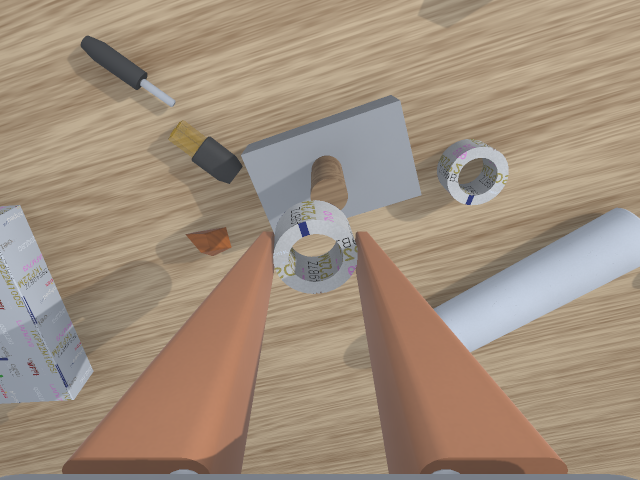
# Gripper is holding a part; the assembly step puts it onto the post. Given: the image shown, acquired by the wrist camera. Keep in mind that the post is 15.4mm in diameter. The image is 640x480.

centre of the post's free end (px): [329, 196]
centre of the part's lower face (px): [313, 235]
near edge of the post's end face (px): [328, 178]
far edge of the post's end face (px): [329, 214]
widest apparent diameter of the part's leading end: 76 px
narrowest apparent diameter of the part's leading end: 67 px
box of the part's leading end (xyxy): [275, 200, 350, 267]
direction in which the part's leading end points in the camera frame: [-0.06, -0.45, 0.89]
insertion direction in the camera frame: [0.00, -0.44, 0.90]
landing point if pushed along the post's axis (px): [313, 228]
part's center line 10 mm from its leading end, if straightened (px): [312, 246]

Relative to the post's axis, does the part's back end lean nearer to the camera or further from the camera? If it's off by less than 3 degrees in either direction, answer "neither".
neither

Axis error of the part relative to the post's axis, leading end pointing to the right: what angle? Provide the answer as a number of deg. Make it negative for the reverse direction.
-3.4

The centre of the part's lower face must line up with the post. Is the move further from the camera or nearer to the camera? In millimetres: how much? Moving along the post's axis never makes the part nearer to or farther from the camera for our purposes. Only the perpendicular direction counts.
13.8 mm nearer

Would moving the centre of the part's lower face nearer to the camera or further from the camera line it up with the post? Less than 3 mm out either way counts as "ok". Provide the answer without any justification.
nearer
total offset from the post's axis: 15.6 mm
